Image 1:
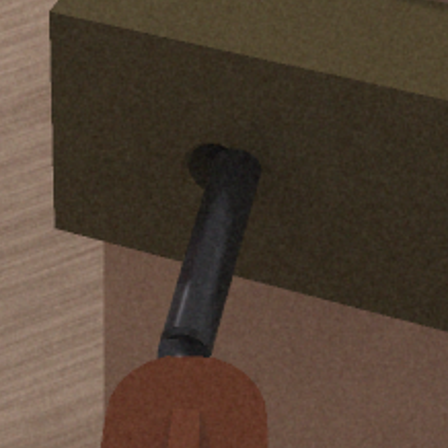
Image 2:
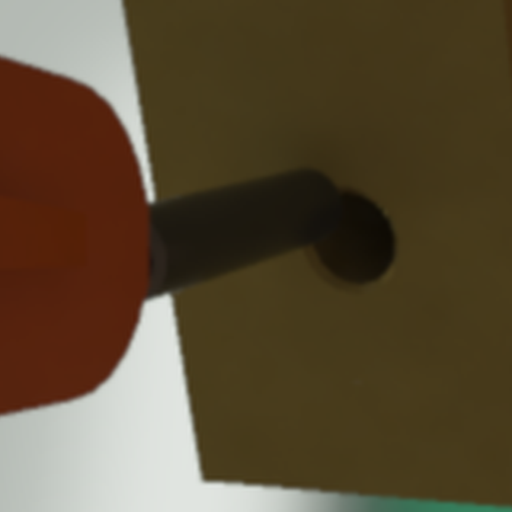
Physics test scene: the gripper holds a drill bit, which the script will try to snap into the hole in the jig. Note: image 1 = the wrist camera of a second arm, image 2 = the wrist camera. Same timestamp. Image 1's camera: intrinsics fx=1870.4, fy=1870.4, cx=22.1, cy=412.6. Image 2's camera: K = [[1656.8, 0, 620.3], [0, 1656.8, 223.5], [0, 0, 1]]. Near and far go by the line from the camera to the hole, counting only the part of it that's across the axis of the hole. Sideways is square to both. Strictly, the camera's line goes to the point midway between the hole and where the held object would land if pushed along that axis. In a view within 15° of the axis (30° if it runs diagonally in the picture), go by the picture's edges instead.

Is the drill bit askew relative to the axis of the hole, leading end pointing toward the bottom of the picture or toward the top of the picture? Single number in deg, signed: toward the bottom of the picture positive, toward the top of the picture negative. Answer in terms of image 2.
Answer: 4

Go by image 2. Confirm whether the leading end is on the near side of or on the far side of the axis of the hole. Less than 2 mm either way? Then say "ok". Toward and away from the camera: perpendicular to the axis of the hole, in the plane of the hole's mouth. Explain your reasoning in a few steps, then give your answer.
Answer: Image 2: leading end at (309, 205), hole at (349, 240)
Image 1: leading end at (237, 163), hole at (215, 172)
Let g be the gap along the axis, d the offset away from image 2's camera, and s the offset downward in image 2
s ≈ -4.2 mm
In image 2 it looks 1.3 mm out along the axis: 0.56 g + 0.83 d + 0.02 s = 1.3
In image 1 it looks -2.6 mm out along the axis: 0.65 g - 0.5 d + 0.57 s = -2.6
Solving: g = 0.6 mm, d = 1.2 mm
Answer: ok

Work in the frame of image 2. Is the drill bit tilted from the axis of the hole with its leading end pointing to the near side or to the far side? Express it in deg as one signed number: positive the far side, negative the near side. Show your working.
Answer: If it were straight, the drill bit would be seen about 35° from end-on
It's seen about 24° from end-on
Its tail end leans 35 - 24 = 11° to the near side, so its leading end points to the far side
Answer: 11
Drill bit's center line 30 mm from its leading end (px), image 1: (187, 339)
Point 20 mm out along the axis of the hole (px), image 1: (158, 263)
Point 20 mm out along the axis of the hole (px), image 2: (213, 319)
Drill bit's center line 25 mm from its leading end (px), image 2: (164, 246)
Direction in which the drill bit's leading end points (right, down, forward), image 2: [0.21, -0.12, 0.97]
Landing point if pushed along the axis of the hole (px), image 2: (313, 203)
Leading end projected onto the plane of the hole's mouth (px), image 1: (239, 160)
